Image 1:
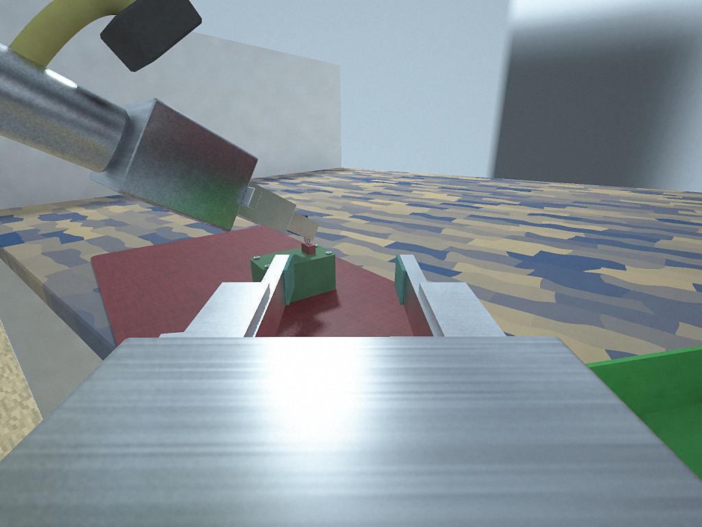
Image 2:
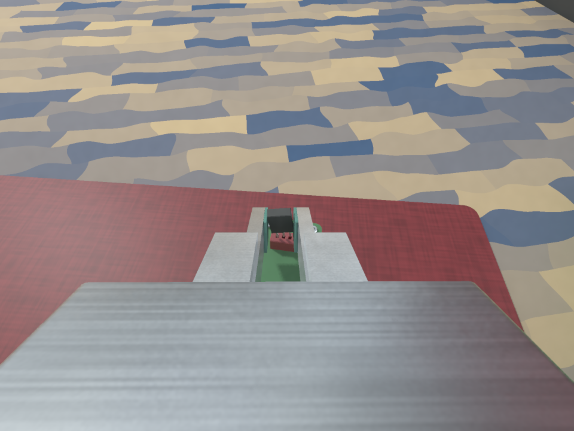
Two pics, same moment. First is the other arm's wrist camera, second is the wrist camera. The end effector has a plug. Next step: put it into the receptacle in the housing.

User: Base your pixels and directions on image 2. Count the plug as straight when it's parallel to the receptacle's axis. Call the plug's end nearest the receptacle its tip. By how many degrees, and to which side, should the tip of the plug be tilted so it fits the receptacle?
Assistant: 6.1° to the left
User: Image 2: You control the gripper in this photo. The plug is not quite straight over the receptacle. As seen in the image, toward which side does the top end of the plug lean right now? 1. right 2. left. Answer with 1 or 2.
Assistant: 2
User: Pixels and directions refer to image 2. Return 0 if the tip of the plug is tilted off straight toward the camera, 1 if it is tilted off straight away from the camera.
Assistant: 1
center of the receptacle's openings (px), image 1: [308, 243]
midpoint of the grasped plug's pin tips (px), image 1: [307, 242]
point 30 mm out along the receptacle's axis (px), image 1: [306, 212]
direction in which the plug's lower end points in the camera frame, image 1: [0.17, 0.92, 0.36]
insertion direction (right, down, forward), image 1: [0.01, 0.93, 0.36]
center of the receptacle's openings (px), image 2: [283, 237]
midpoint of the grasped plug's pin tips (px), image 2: [284, 236]
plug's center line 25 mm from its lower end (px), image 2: [278, 212]
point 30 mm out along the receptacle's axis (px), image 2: [284, 201]
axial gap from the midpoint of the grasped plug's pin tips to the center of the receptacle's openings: 1.9 mm
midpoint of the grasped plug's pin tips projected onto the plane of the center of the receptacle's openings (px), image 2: [284, 237]
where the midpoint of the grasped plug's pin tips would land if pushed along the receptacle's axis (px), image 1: [307, 244]
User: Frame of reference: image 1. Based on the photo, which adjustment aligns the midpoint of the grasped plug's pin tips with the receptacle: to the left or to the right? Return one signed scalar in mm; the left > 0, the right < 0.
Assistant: -0.4
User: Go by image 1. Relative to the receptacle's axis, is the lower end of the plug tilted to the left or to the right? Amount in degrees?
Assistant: Unclear from this view: somewhere between 8.0° left and 21.0° right. A closer look or another angle would help.
